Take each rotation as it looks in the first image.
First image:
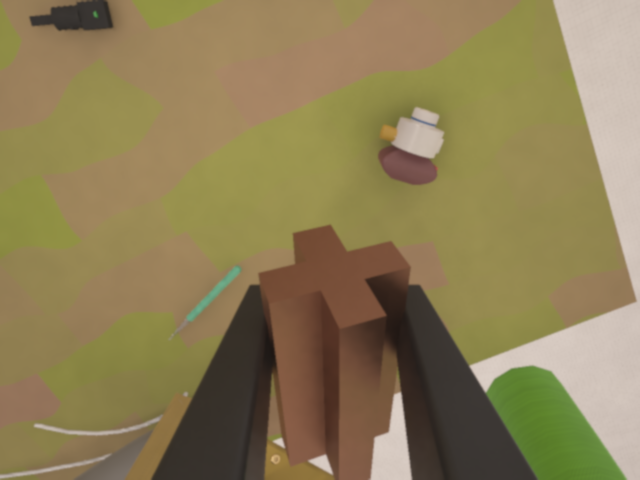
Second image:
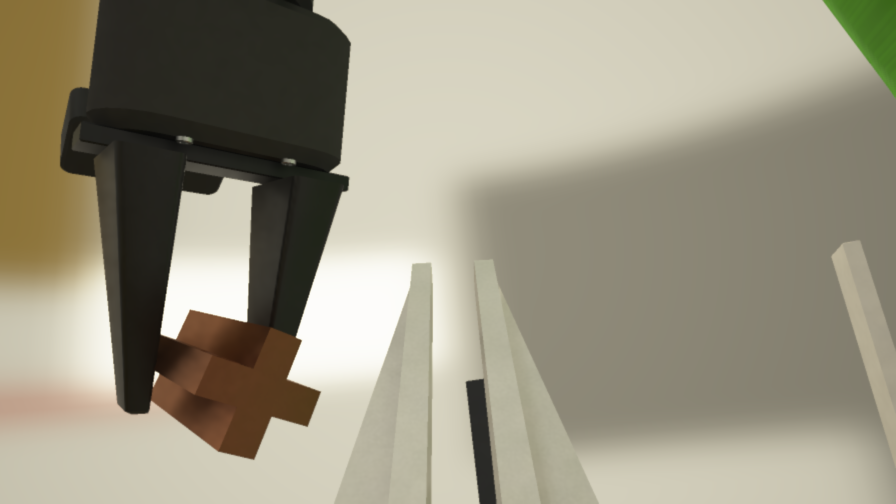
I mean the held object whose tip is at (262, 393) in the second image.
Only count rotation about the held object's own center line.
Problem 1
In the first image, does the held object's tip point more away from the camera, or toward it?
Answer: Away

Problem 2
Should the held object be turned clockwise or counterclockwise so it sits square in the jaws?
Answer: Clockwise
